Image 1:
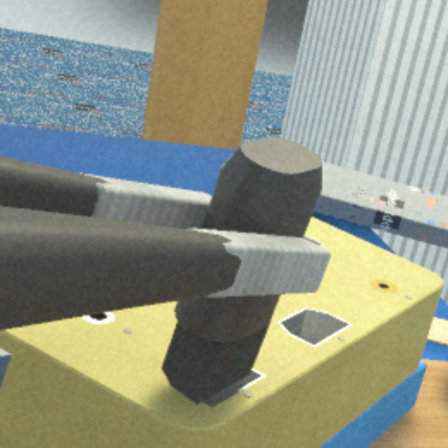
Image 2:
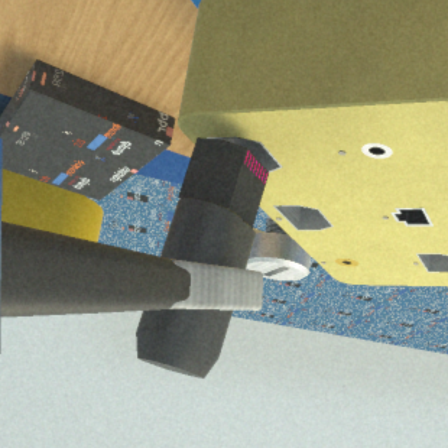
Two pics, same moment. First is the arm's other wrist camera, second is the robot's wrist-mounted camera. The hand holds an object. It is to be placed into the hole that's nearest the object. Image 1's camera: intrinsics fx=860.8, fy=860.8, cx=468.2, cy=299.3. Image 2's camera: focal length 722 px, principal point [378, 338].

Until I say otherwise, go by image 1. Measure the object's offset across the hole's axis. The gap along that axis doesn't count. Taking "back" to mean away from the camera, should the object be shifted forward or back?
back
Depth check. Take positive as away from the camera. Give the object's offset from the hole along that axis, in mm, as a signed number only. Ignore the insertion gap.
-5
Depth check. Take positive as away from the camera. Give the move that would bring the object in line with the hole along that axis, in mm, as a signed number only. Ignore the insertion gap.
+5
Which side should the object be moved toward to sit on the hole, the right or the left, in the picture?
right
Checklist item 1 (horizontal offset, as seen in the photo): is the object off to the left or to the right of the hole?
Left
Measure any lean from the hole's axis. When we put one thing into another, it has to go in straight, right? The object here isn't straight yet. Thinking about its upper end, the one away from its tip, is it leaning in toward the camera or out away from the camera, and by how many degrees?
In toward the camera, 5 degrees.
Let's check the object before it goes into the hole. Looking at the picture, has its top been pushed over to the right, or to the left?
Right
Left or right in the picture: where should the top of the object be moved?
Left
